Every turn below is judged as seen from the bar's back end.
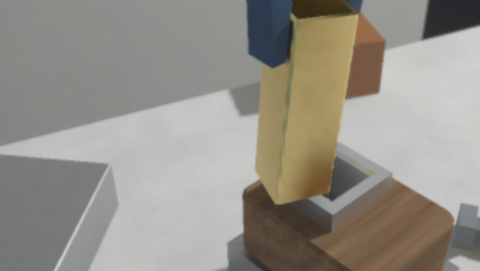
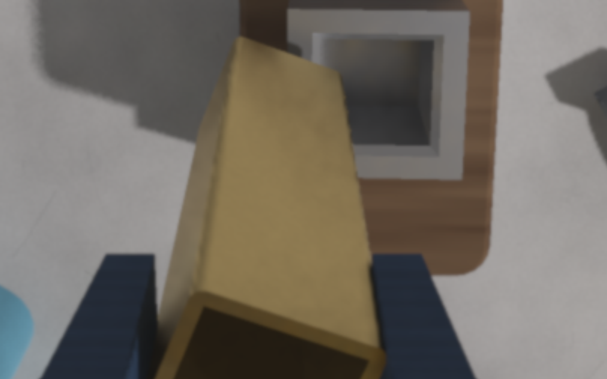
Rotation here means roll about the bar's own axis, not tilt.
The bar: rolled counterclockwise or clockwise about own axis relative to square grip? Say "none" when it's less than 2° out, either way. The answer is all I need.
clockwise
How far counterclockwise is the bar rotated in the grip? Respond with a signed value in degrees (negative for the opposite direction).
-21
